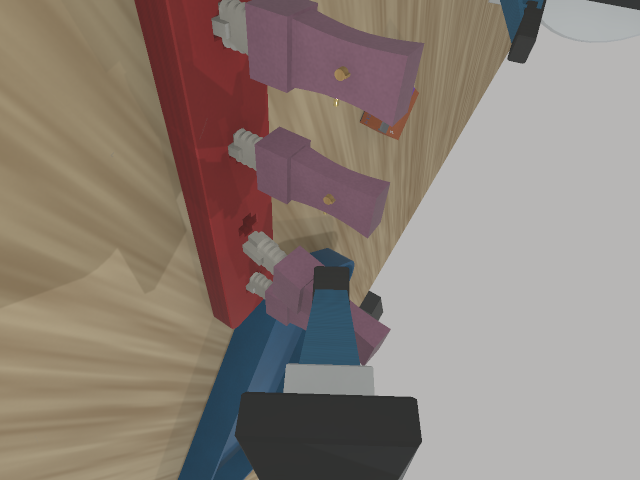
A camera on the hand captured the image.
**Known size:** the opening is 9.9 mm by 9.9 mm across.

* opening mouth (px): (248, 225)
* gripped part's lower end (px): (252, 240)
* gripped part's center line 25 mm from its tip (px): (305, 287)
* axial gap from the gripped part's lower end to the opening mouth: 10.7 mm
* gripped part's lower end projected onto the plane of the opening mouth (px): (228, 227)

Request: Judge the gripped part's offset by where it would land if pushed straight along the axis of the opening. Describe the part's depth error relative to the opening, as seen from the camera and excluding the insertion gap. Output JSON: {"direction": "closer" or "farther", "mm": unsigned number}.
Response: {"direction": "closer", "mm": 12.0}

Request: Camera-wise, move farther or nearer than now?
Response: Farther

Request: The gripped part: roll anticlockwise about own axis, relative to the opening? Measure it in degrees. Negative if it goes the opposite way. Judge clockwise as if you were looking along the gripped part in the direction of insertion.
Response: +3

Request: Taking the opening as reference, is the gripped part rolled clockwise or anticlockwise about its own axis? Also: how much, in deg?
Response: 3° anticlockwise

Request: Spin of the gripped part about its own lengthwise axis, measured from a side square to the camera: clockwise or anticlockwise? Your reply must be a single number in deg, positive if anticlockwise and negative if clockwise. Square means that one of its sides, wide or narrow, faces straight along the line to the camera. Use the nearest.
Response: -25

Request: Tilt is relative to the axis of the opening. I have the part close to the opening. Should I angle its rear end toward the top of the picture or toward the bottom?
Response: Top

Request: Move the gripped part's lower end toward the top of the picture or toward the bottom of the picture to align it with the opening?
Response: up

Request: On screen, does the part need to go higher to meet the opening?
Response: Yes
